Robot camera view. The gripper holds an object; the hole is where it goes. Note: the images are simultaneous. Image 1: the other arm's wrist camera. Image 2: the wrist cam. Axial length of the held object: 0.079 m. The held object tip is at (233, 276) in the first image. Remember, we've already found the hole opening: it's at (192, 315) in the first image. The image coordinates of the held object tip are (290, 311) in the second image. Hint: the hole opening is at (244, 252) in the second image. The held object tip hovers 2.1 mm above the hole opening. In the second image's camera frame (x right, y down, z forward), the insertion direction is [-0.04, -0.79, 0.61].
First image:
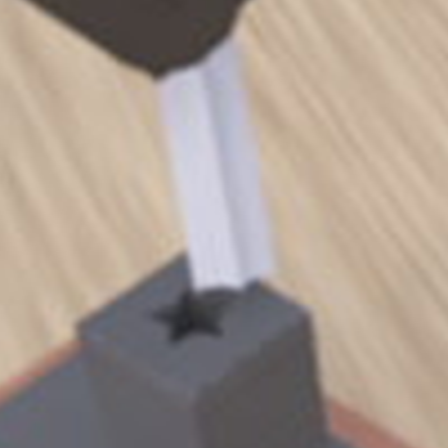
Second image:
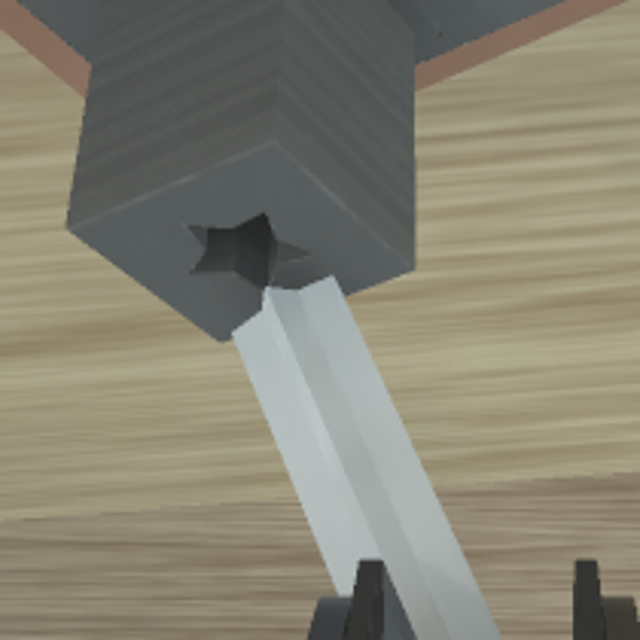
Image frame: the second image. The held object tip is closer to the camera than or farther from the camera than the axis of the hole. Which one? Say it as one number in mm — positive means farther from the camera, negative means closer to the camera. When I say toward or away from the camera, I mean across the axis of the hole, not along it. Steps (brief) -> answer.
The second image: leading end at (290, 311), hole at (244, 252)
The first image: leading end at (233, 276), hole at (192, 315)
Let g be the gap along the axis, d the offset away from the second image's camera, and s the offset to the right in the second image
s ≈ 4.6 mm
In the second image it looks 5.3 mm out along the axis: 0.8 g + 0.59 d - 0.01 s = 5.3
In the first image it looks 6.5 mm across the axis (right is positive): 1.0 d + 0.05 s = 6.5
Solving: g = 2.1 mm, d = 6.3 mm
=> +6.3

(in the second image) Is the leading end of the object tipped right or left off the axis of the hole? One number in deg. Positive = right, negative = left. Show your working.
Leading end at (290, 311)
30 mm back along its center line: (408, 581)
If it were straight, that would be at (274, 605)
The difference has a component of 132.2 px right
At about 11.78 px/mm, that's 132.2 / 11.78 = 11.2 mm
Its rear end leans asin(11.2 / 30) = 22° that way, so its leading end points left
=> -22
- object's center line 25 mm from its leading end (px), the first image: (199, 100)
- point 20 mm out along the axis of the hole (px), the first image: (169, 200)
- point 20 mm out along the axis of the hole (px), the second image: (230, 440)
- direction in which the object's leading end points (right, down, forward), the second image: [-0.41, -0.75, 0.52]
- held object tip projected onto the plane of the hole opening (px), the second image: (290, 294)
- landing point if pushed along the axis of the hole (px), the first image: (235, 288)
